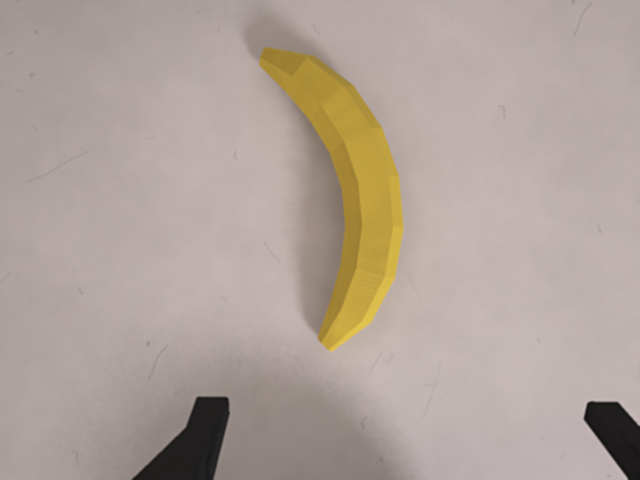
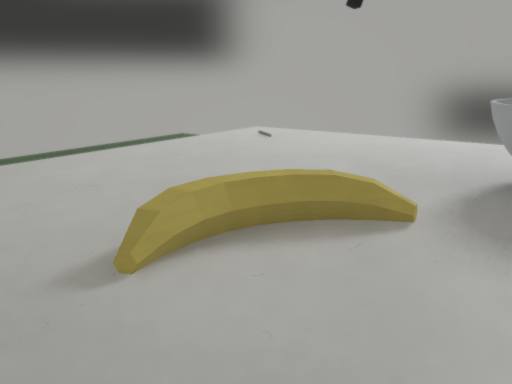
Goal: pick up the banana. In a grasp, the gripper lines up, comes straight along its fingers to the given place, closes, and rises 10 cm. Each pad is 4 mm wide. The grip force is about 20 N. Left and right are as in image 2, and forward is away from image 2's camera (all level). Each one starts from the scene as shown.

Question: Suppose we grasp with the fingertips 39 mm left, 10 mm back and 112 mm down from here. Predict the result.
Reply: It's held firmly, and lifts cleanly.

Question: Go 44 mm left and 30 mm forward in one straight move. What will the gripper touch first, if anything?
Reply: Nothing

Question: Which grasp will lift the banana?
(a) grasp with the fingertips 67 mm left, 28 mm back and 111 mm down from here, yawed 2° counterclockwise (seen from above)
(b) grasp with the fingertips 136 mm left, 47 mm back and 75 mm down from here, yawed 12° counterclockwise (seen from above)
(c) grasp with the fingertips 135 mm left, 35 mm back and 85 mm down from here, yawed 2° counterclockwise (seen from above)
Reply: (a)

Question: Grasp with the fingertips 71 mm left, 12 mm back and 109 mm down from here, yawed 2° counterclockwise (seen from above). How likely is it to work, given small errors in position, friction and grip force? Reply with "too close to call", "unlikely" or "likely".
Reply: likely
